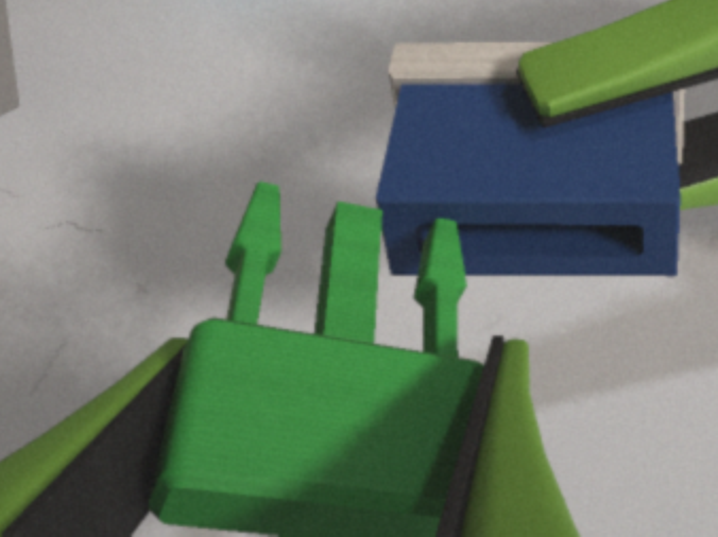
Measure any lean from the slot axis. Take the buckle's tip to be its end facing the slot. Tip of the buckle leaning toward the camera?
No
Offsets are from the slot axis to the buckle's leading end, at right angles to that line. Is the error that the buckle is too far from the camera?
No
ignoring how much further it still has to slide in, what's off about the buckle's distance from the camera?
it's too close
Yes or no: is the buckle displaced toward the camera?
Yes
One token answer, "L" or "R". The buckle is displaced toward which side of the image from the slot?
L
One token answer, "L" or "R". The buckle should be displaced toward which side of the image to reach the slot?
R
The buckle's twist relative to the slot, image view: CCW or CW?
CW
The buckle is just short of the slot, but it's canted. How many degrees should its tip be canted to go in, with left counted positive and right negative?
-7°
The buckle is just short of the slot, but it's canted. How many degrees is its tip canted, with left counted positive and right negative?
+7°
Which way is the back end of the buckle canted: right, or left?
It's canted right.
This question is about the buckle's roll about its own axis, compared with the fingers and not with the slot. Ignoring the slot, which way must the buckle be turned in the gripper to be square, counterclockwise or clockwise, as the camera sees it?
It must be turned counterclockwise in the gripper.
